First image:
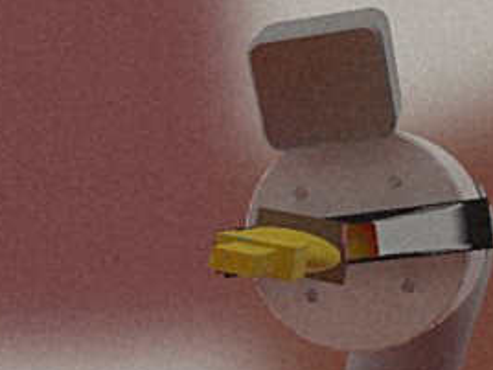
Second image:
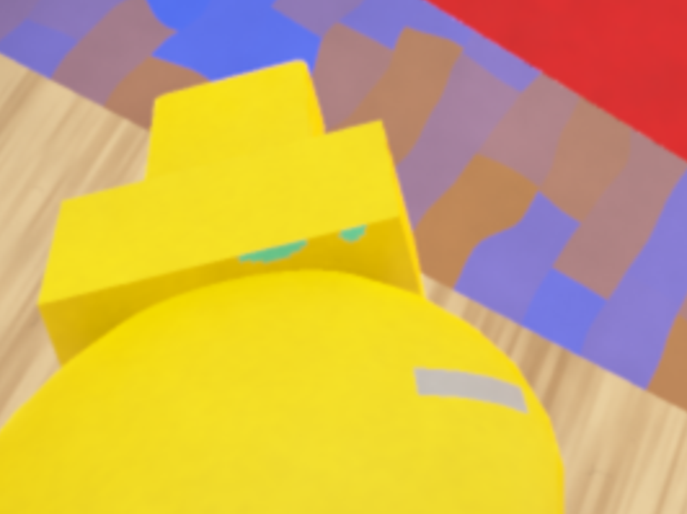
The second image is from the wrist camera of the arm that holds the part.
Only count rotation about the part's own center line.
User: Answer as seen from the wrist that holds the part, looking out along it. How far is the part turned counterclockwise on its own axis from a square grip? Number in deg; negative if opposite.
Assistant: 17
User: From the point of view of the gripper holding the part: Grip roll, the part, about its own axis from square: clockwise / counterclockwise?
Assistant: counterclockwise
